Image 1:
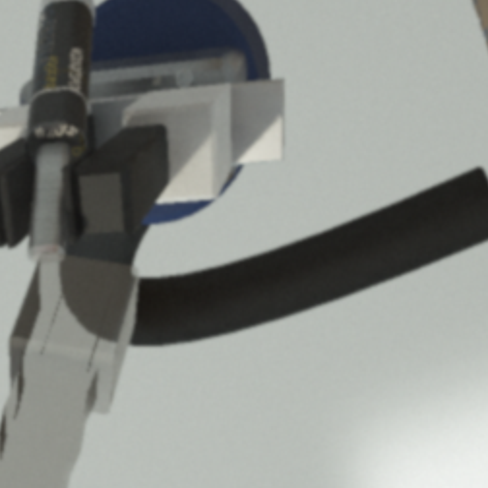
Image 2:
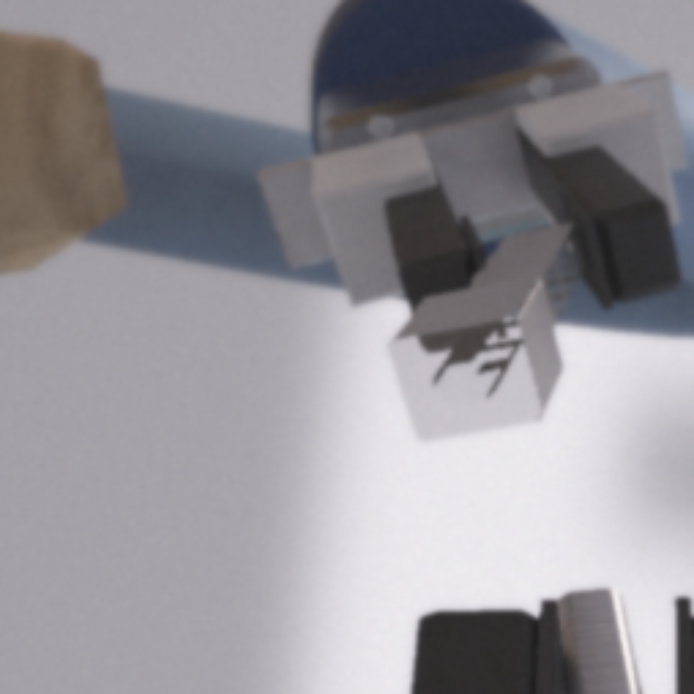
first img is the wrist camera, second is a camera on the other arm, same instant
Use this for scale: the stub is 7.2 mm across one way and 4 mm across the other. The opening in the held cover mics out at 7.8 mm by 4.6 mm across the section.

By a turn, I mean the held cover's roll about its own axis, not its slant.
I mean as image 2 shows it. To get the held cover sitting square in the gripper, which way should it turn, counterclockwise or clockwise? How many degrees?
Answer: 0°
